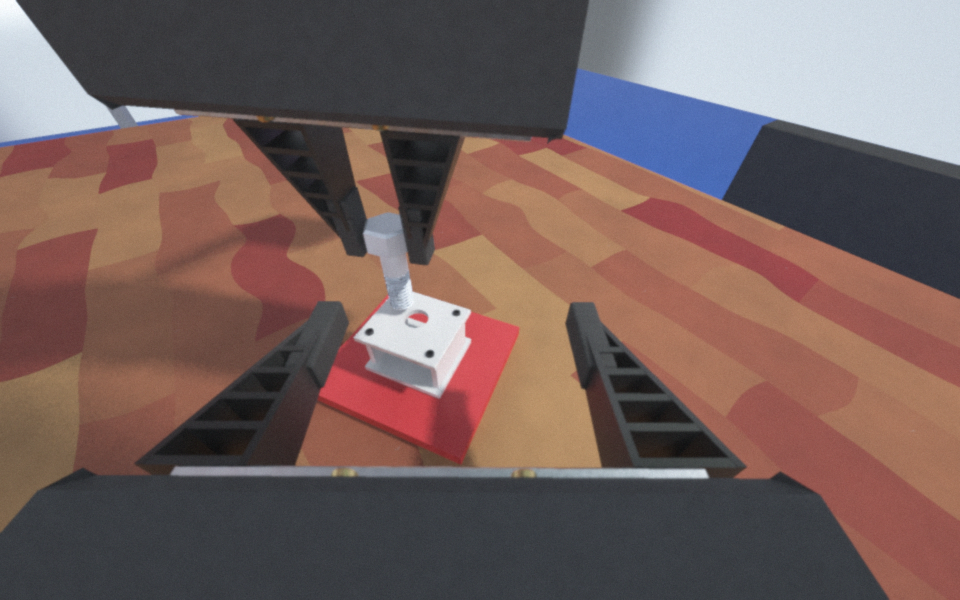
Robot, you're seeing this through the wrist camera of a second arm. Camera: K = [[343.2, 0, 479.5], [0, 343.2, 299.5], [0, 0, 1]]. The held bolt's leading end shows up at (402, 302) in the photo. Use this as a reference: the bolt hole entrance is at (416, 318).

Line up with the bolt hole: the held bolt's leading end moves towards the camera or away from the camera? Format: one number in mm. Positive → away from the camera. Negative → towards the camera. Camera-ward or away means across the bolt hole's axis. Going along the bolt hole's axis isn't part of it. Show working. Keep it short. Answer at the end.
Lower end at (402, 302), bolt hole at (416, 318)
Gap along the axis ≈ 4.6 mm
Pushed straight in, it lands at (403, 308)
Its miss has a component of 12.2 px away from the camera
Scale that way ≈ 1.4 px/mm
Offset = 12.2 / 1.4 = 8.7 mm
Final answer: -8.7
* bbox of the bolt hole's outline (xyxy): [403, 309, 428, 327]
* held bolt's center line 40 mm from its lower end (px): (388, 234)
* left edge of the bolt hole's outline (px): (403, 320)
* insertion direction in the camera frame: [-0.01, 0.71, 0.70]
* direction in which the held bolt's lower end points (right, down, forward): [-0.01, 0.74, 0.67]
